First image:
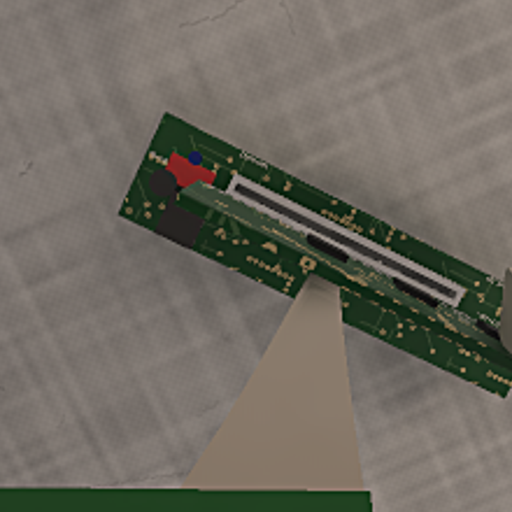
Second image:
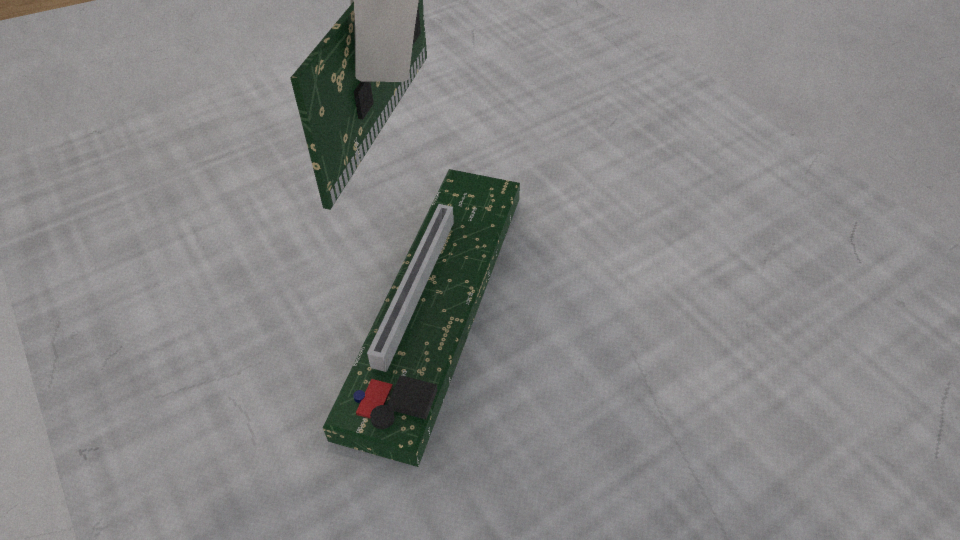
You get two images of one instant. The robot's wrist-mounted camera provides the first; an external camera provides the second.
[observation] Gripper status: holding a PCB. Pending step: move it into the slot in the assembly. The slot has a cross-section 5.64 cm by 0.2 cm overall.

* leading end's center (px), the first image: (361, 267)
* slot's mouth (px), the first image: (348, 243)
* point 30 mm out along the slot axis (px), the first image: (365, 261)
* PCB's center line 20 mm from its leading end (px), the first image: (380, 290)
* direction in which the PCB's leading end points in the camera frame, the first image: [-0.11, -0.19, 0.98]
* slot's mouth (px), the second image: (413, 273)
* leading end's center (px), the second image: (380, 125)
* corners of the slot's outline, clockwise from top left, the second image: (441, 208), (447, 209), (381, 351), (374, 349)
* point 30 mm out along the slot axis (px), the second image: (403, 199)
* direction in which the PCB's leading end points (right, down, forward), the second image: [0.01, 0.65, 0.76]
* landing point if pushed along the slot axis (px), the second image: (404, 286)
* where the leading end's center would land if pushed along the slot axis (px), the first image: (330, 230)
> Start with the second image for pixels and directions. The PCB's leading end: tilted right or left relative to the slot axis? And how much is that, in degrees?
0°
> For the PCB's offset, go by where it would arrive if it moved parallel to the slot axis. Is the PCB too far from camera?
No
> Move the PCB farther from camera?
Yes
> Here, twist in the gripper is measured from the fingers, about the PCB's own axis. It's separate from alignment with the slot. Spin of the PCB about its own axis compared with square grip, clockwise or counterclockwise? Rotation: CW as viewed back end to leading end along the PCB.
clockwise
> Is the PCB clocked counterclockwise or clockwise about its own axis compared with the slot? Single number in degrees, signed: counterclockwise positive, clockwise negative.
-1
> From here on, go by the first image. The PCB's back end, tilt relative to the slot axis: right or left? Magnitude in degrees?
0°
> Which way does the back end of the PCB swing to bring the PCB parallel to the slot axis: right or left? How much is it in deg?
0°
